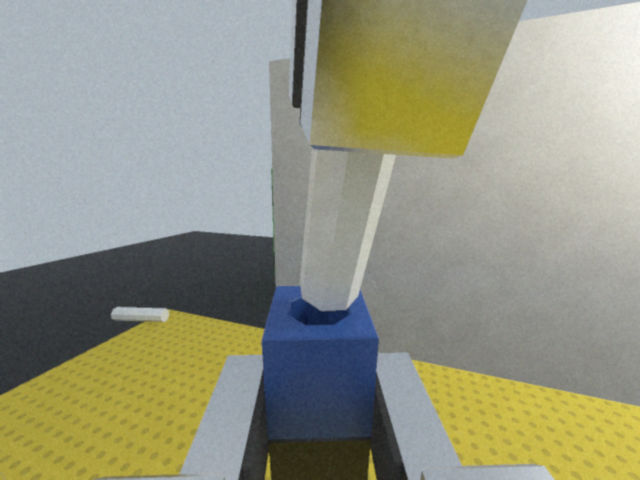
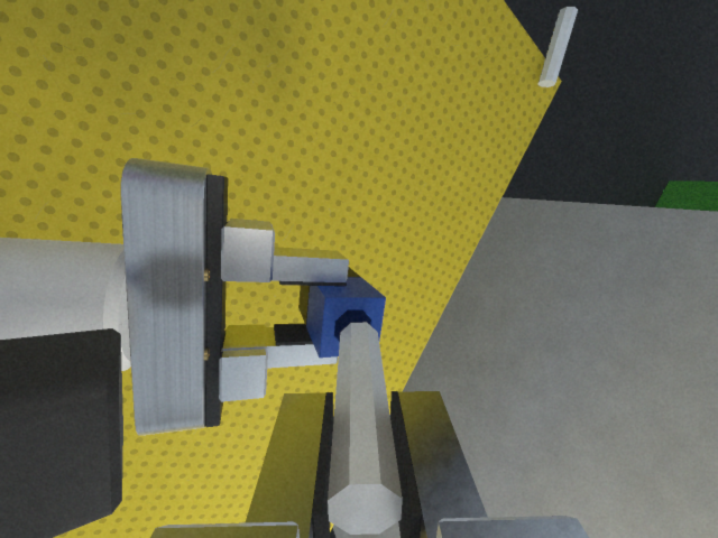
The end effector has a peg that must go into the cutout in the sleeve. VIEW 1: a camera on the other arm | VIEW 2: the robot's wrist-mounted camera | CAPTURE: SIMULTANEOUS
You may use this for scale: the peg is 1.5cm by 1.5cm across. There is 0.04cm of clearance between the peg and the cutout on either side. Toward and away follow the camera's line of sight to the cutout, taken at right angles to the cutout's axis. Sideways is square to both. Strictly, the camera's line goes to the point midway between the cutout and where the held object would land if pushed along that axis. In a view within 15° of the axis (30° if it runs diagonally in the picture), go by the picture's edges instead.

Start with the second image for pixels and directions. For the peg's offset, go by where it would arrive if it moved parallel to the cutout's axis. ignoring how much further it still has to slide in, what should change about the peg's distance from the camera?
make it closer

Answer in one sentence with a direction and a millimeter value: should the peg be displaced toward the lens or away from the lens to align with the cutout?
It should be displaced 2.7 mm toward the lens.

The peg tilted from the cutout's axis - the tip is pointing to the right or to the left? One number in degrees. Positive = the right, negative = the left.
17

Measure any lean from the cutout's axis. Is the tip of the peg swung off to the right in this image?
Yes.
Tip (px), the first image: (328, 288)
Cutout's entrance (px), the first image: (319, 307)
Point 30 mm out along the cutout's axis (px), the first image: (319, 197)
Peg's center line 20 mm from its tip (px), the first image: (339, 226)
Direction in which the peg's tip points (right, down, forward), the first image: [-0.11, 0.82, 0.56]
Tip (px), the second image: (359, 338)
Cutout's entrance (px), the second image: (353, 327)
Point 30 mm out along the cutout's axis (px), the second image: (382, 367)
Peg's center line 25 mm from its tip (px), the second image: (360, 380)
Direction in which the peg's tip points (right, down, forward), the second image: [-0.02, -0.33, 0.94]
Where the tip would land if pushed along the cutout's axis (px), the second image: (355, 333)
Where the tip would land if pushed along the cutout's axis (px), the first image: (328, 305)
